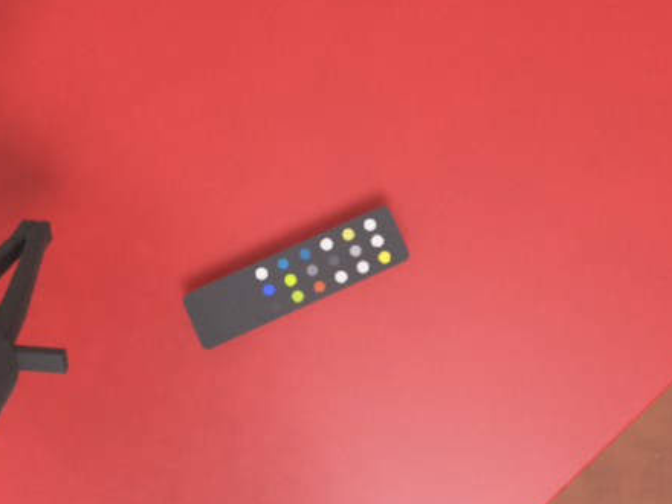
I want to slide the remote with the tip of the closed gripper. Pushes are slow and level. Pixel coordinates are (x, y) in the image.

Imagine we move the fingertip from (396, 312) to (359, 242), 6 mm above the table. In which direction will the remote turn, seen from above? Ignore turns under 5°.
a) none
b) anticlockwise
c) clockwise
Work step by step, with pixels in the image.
In the image, it goes mostly up.
The center of mass is at (296, 276).
The push's line passes right of the center of mass.
Pushing up, right of the center of mass, turns it counterclockwise.
Answer: b
